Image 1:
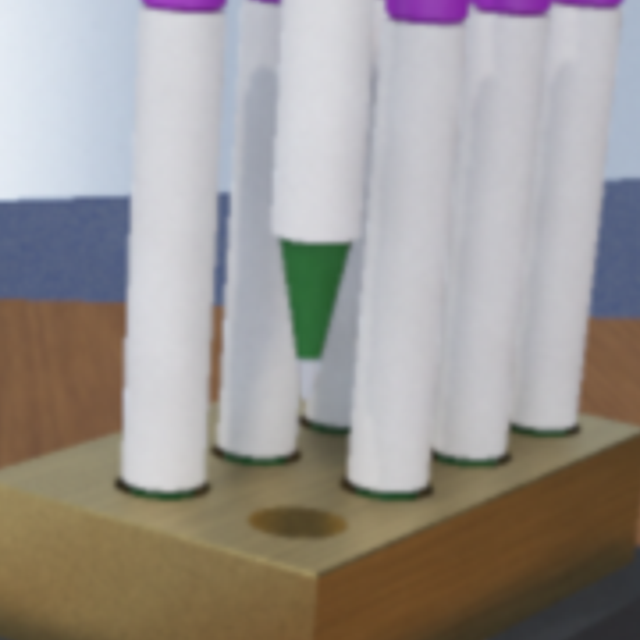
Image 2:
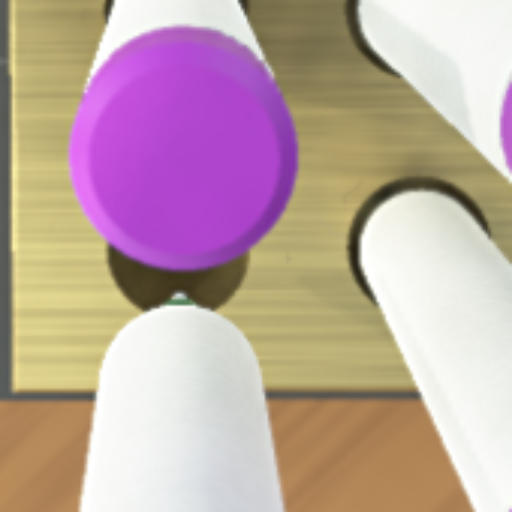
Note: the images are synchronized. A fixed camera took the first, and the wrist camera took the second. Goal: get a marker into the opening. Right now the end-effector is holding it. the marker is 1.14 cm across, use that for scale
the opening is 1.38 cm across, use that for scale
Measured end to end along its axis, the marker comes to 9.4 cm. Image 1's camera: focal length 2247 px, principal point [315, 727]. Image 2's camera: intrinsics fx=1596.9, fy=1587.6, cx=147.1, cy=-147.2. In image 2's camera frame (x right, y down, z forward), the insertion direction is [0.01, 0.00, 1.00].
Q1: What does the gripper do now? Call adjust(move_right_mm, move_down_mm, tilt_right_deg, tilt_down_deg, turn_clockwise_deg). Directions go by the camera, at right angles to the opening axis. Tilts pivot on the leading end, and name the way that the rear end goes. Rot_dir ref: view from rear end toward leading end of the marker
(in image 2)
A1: adjust(0.0, 0.0, 0, 0, 0)
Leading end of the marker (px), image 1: [306, 398]
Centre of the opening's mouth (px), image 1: [297, 522]
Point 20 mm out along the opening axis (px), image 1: [307, 378]
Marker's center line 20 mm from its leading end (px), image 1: [314, 247]
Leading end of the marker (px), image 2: [179, 300]
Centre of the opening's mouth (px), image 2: [178, 248]
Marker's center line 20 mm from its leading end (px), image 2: [180, 376]
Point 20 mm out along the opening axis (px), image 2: [179, 309]
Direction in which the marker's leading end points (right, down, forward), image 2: [0.02, 0.00, 1.00]
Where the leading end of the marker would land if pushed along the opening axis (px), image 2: [178, 249]
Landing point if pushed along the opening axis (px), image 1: [297, 522]
